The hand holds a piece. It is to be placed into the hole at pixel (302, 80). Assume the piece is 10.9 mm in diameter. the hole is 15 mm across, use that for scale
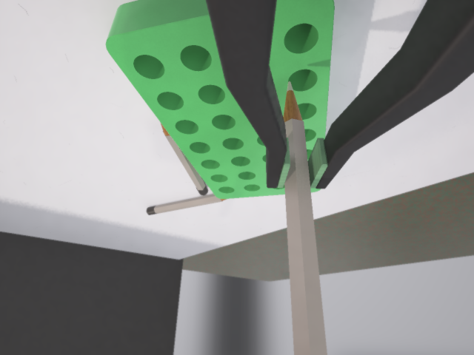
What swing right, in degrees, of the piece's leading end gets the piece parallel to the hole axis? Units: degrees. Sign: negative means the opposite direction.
0
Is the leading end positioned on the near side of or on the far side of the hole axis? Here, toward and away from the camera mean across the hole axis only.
near side
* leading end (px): [289, 82]
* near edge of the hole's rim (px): [301, 69]
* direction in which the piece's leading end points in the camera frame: [0.02, -0.89, 0.45]
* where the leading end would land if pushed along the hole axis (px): [287, 67]
